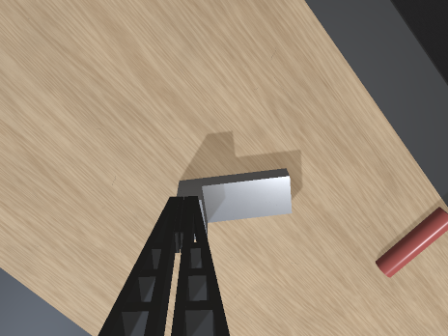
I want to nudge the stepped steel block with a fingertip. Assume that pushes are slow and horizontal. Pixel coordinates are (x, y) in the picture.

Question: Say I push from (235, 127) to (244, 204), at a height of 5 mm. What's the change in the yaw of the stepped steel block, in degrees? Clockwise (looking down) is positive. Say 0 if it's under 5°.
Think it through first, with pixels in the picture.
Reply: In the picture, it goes mostly down.
The center of mass is at (225, 200).
The push's line passes right of the center of mass.
Pushing down, right of the center of mass, turns it clockwise.
Answer: 35
